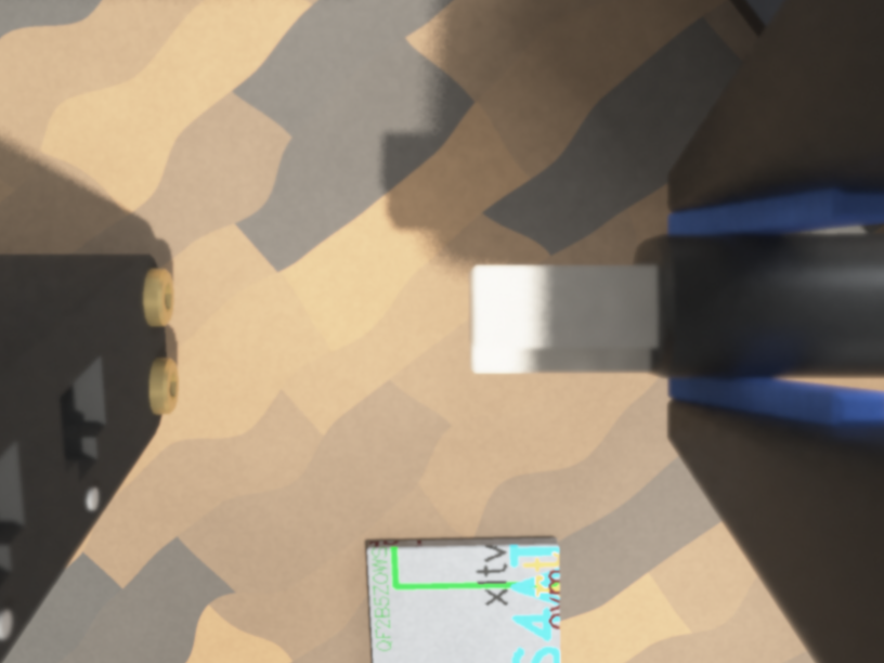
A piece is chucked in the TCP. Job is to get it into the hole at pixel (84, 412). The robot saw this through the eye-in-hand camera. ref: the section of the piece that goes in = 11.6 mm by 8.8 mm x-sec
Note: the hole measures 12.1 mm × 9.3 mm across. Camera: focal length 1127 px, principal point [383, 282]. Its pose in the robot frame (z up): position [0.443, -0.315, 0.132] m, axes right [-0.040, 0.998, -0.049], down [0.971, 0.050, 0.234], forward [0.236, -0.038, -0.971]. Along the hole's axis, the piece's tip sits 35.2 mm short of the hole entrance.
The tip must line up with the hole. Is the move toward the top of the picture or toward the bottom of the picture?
down
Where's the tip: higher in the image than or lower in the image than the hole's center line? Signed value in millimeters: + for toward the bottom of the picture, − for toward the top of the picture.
-9.5
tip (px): [470, 306]
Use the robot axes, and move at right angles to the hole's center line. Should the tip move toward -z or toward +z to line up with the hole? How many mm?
-z, 2.2 mm
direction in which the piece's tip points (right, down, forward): [-1.00, 0.00, 0.05]
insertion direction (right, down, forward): [-1.00, 0.00, 0.05]
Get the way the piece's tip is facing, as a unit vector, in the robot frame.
[0.05, -1.00, 0.00]
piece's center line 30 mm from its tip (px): [826, 305]
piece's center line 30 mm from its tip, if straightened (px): [826, 307]
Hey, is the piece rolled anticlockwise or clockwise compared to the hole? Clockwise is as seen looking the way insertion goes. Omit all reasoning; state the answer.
clockwise
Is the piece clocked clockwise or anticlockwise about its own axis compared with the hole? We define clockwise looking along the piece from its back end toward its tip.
clockwise
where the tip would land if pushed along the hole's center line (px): [67, 305]
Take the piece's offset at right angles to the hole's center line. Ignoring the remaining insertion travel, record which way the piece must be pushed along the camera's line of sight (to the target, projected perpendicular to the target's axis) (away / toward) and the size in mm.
Away, 5.3 mm
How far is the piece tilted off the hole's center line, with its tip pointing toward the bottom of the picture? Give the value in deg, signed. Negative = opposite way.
0
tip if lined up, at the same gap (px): [469, 415]
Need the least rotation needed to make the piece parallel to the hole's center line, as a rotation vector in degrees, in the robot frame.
[0, 0, 0]
